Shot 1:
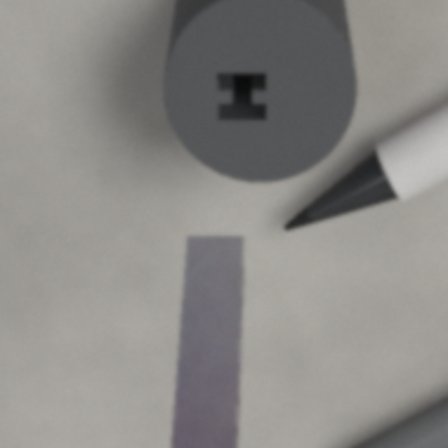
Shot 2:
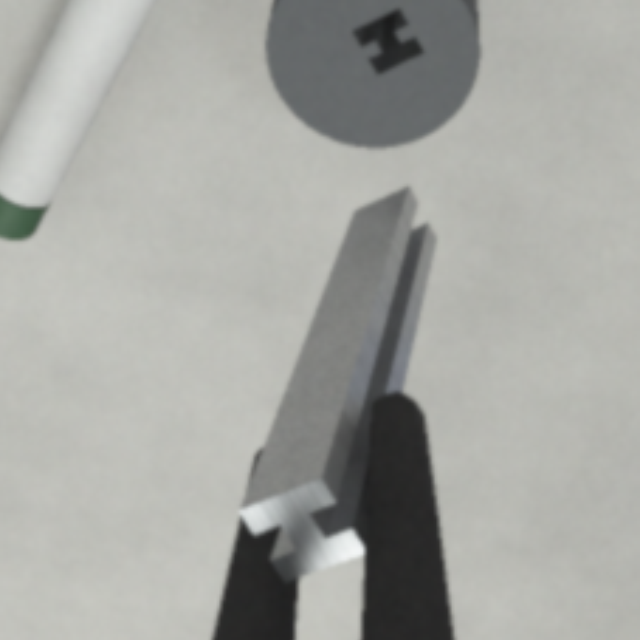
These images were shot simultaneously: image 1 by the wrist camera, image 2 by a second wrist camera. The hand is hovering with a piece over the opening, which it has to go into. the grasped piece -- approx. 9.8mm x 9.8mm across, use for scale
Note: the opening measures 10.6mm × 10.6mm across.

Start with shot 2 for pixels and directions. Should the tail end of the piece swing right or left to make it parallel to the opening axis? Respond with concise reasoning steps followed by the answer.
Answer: Tip at (395, 224)
50 mm back along its center line: (351, 370)
If it were straight, that would be at (385, 436)
The difference has a component of 37.7 px left
At about 7.82 px/mm, that's 37.7 / 7.82 = 4.8 mm
Its tail end leans asin(4.8 / 50) = 6° that way, so its tip points right
=> Right
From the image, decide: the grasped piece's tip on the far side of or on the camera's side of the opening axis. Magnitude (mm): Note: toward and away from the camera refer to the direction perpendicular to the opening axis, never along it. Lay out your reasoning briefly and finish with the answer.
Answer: Shot 2: tip at (395, 224), opening at (388, 42)
Shot 1: tip at (216, 257), opening at (242, 97)
Let g be the gap along the axis, d the offset away from shot 2's camera, and s the offset to the right in shot 2
s ≈ 3.2 mm
In shot 2 it looks 27.7 mm out along the axis: 0.44 g + 0.9 d - 0.01 s = 27.7
In shot 1 it looks 26.5 mm out along the axis: 0.39 g - 0.8 d - 0.45 s = 26.5
Solving: g = 67.3 mm, d = -2.1 mm
=> Camera's side, 2.1 mm
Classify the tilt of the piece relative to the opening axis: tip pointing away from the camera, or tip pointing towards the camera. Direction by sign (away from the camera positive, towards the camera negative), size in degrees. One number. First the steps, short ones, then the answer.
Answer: Tip at (395, 224)
50 mm back along its center line: (351, 370)
If it were straight, that would be at (385, 436)
The difference has a component of 57.5 px towards the camera
At about 5.99 px/mm, that's 57.5 / 5.99 = 9.6 mm
Its tail end leans asin(9.6 / 50) = 11° that way, so its tip points away from the camera
=> 11
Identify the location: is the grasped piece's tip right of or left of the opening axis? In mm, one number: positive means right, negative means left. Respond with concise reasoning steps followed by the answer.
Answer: Tip at (395, 224), opening at (388, 42)
Gap along the axis ≈ 68.0 mm
Pushed straight in, it lands at (405, 33)
Its miss has a component of 16.4 px right
Scale that way ≈ 5.12 px/mm
Offset = 16.4 / 5.12 = 3.2 mm
=> 3.2
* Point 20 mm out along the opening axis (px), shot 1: (241, 137)
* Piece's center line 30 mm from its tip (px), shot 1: (209, 386)
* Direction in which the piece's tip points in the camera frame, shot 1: [0.02, -0.82, 0.57]
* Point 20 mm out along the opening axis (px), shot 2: (385, 90)
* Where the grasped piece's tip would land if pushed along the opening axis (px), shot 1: (224, 97)
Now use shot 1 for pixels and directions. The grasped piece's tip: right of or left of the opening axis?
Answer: Left
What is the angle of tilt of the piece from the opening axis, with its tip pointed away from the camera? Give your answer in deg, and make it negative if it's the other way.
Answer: -12
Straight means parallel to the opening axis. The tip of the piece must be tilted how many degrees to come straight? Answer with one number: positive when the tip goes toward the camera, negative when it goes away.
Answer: -12°
